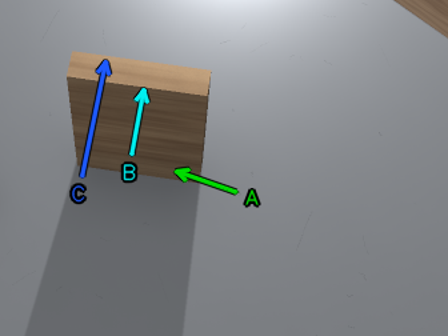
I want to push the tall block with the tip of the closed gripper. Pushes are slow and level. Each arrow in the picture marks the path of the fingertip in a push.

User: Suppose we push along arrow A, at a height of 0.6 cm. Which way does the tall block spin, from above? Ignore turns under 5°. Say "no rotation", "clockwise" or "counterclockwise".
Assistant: no rotation
